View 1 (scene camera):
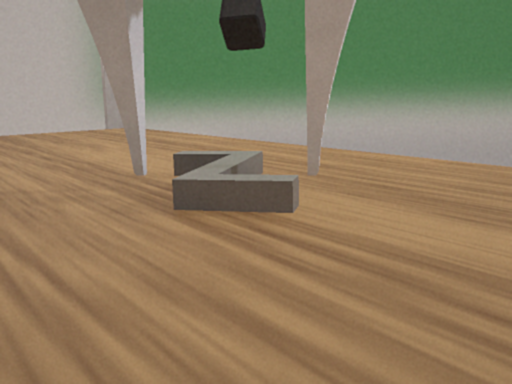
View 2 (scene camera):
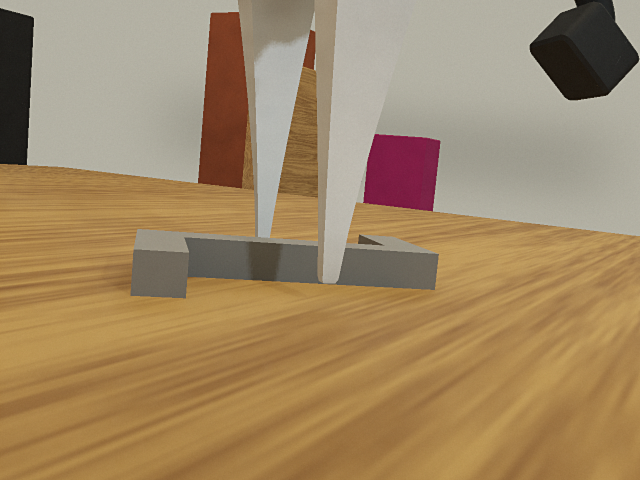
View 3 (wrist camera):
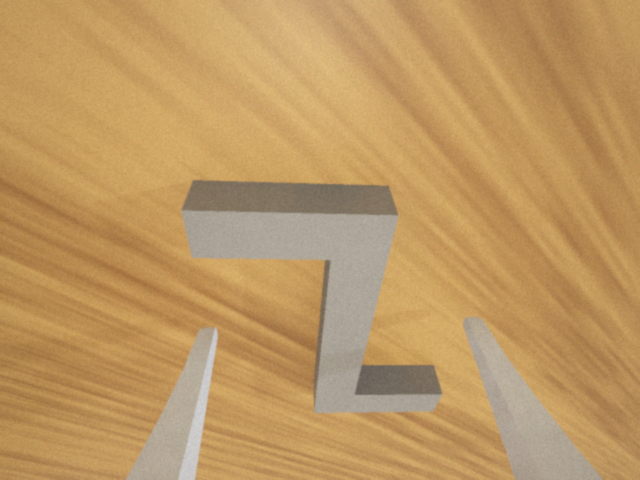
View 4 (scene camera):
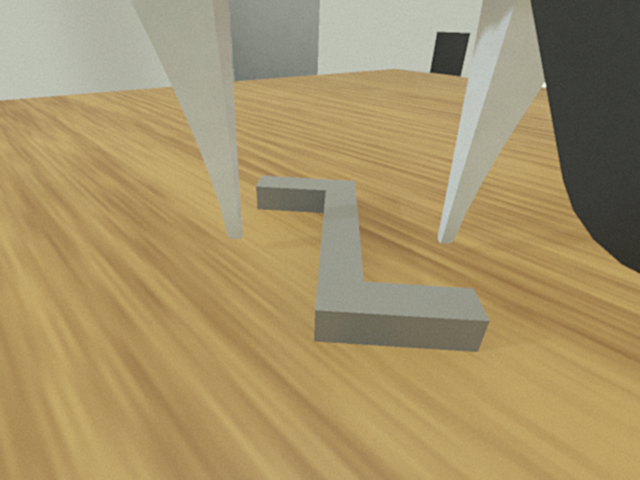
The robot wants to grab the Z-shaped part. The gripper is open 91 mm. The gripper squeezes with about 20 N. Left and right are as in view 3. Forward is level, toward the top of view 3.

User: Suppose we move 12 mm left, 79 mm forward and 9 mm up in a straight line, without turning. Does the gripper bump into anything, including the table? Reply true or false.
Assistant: false
